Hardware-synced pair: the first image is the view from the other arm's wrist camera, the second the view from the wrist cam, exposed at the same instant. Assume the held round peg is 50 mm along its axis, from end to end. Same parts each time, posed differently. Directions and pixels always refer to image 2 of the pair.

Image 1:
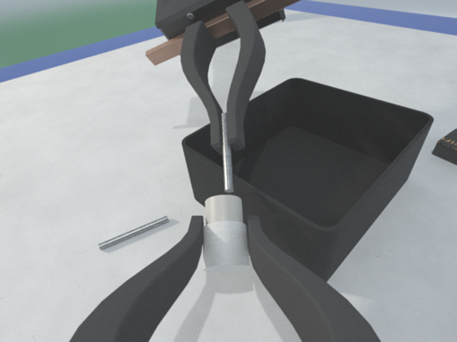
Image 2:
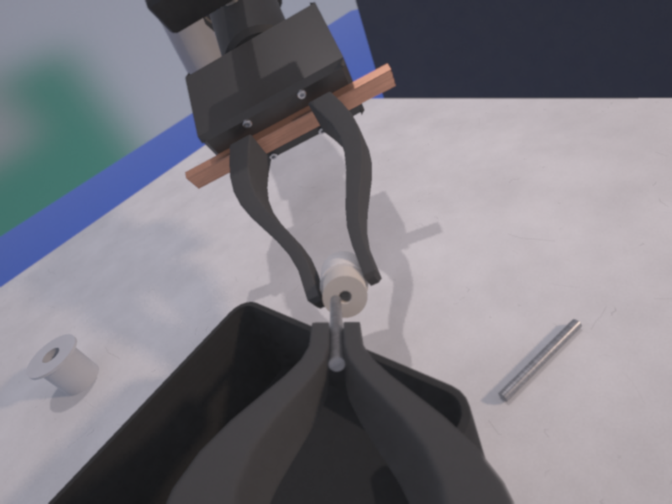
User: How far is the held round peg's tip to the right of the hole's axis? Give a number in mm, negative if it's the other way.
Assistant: -4.0
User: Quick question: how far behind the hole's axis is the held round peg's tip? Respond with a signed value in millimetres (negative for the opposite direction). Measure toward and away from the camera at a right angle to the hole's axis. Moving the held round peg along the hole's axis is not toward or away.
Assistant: -0.7
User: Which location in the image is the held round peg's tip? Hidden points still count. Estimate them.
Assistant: (335, 300)
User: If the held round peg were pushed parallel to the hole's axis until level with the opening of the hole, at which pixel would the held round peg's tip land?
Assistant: (335, 295)

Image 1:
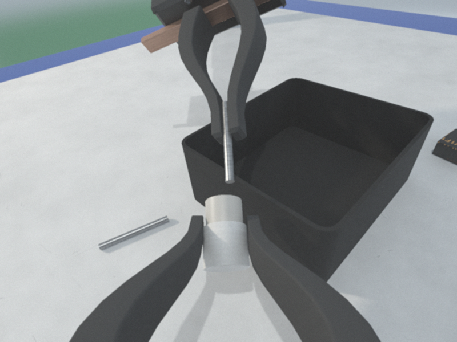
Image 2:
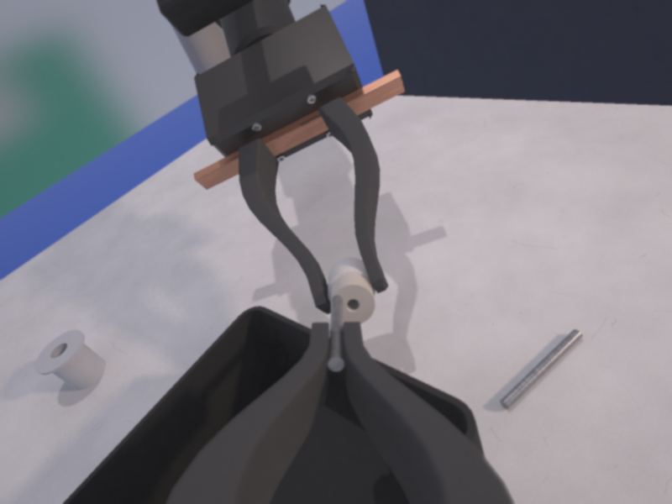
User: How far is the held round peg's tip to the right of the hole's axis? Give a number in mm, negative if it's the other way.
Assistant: -6.5
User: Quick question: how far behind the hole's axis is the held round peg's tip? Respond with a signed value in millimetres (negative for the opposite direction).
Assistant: -6.2
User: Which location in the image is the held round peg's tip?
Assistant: (337, 300)
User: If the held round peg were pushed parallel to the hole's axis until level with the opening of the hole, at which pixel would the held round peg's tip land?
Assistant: (337, 293)

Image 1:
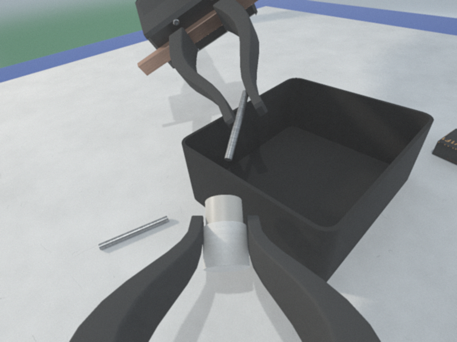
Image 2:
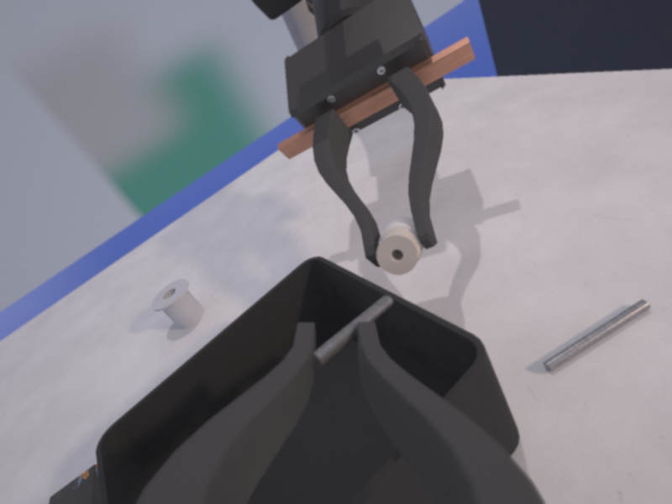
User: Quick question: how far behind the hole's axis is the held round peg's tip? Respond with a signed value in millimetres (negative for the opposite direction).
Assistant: 9.3
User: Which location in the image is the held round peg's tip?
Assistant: (387, 301)
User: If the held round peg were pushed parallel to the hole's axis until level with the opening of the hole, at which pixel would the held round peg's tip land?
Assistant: (396, 275)

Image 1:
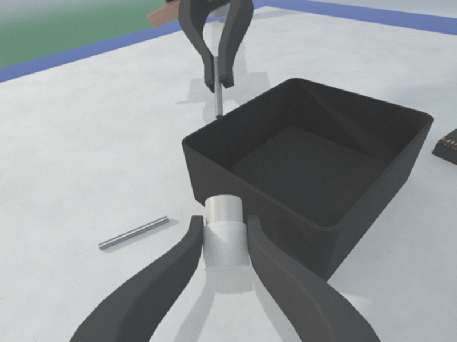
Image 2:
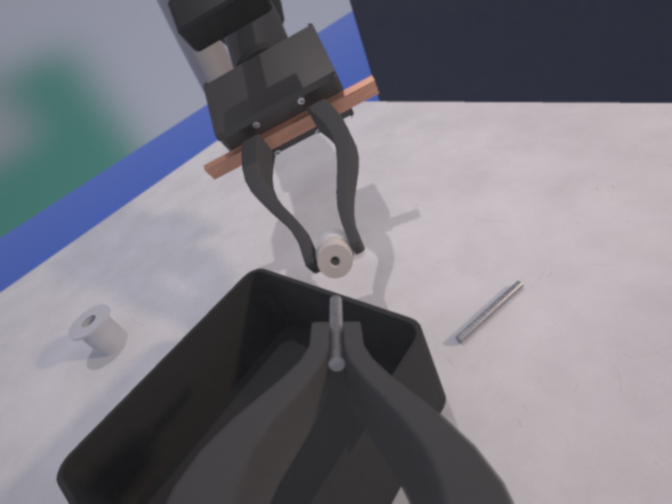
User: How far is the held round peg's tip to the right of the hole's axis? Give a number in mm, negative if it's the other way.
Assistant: 0.0
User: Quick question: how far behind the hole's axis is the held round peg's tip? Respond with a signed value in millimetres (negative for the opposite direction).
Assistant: 0.0
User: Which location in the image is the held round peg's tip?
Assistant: (335, 300)
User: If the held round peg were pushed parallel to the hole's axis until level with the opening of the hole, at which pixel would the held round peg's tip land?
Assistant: (335, 261)
